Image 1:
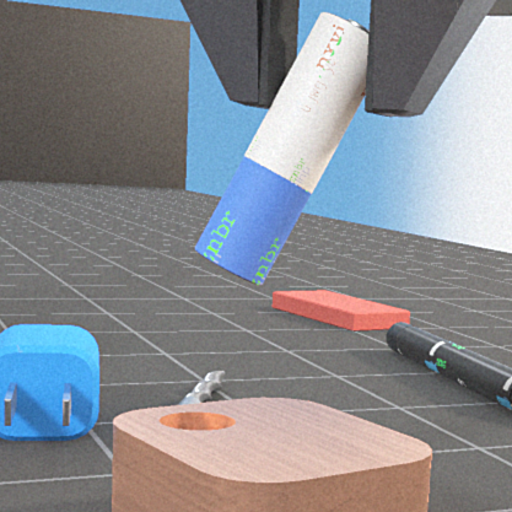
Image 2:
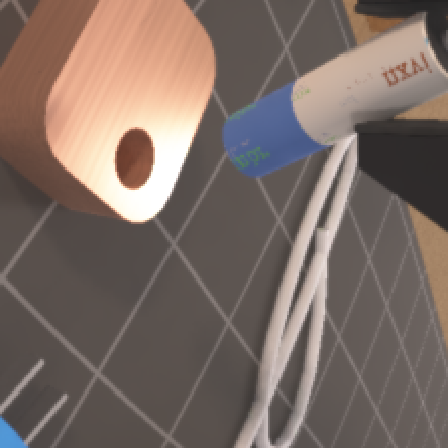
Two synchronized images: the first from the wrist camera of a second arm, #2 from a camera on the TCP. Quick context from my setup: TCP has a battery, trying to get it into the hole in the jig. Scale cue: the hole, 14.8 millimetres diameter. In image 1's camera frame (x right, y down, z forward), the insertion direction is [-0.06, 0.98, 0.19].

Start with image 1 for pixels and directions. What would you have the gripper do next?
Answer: Tilt the battery's back end 26 degrees left, pivoting on its tip. Move the battery 5 mm left and 2 mm away from the camera. Then push it straight in.
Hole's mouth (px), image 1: [197, 420]
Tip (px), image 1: [227, 268]
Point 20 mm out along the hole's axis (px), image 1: [200, 320]
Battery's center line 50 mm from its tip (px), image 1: [355, 31]
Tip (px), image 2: [247, 144]
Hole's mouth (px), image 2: [135, 159]
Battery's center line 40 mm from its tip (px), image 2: [401, 68]
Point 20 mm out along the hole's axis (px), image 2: [205, 166]
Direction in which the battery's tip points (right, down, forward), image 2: [-0.64, 0.40, 0.66]
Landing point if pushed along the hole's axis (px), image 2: [136, 136]
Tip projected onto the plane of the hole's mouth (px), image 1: [222, 424]
